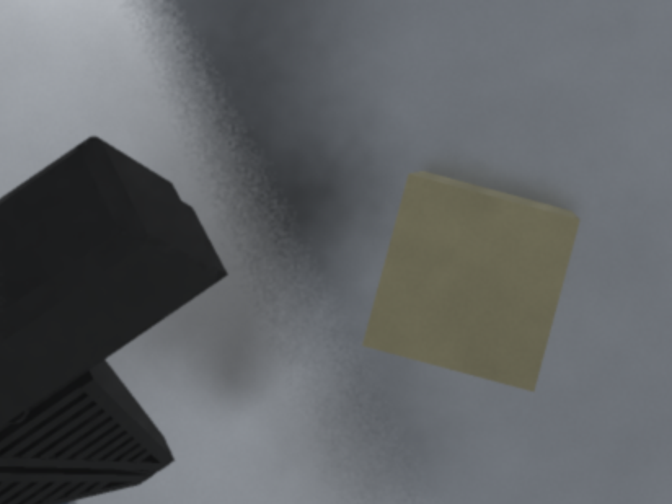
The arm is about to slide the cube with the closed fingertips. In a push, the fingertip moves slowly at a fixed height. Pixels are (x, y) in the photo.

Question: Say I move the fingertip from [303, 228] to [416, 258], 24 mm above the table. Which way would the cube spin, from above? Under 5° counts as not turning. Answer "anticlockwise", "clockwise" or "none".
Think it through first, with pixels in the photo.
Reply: In the photo, it goes mostly right.
The center of mass is at [474, 273].
The push's line passes through the center of mass.
Pushing right, through the center of mass, slides it with almost no turn.
Answer: none
